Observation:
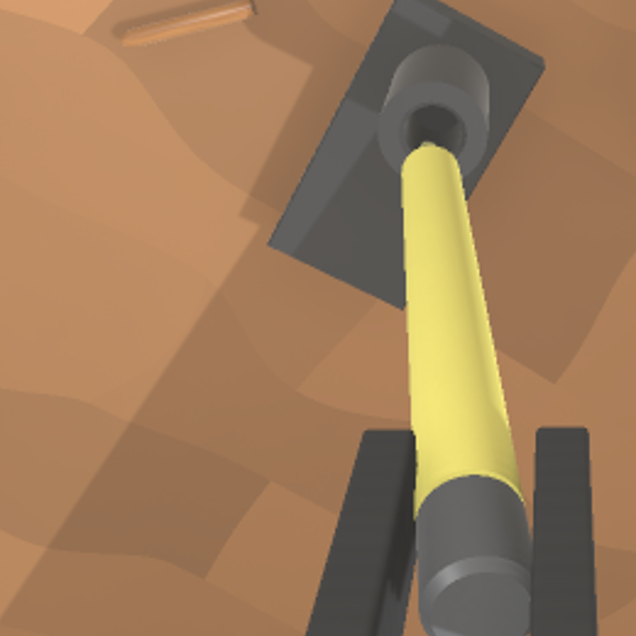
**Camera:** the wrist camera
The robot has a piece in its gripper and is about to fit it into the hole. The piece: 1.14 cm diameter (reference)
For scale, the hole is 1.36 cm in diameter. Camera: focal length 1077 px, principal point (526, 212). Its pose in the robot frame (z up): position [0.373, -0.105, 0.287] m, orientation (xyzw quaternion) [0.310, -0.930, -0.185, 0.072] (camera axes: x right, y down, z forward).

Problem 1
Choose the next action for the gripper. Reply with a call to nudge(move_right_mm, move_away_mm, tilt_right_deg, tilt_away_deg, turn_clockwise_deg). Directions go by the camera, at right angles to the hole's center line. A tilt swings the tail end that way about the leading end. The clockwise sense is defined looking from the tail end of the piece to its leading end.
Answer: nudge(1.0, 4.9, -5, 3, 0)
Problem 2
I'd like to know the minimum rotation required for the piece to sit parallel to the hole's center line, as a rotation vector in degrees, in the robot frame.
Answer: [-5, 4, 0]
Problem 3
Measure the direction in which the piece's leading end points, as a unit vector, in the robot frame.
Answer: [0.06, 0.09, -0.99]
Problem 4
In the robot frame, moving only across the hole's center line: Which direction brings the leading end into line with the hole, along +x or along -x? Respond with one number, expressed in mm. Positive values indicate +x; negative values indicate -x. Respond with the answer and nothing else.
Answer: -2.9
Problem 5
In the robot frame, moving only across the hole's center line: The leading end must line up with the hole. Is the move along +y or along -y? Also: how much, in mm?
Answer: +y, 4.0 mm
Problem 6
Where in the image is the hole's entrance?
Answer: (432, 134)
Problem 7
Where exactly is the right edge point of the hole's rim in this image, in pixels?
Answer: (461, 140)
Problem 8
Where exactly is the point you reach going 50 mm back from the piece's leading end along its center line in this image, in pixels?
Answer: (436, 227)
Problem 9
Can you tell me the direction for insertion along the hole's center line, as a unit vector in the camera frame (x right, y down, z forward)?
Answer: [-0.02, -0.39, 0.92]
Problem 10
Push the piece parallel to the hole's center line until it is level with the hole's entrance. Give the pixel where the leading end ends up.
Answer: (432, 114)
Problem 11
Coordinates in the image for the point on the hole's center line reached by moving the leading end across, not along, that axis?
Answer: (427, 163)
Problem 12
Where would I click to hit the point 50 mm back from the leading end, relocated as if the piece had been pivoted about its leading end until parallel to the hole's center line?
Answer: (408, 236)
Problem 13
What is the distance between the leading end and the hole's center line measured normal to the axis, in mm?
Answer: 5.0 mm
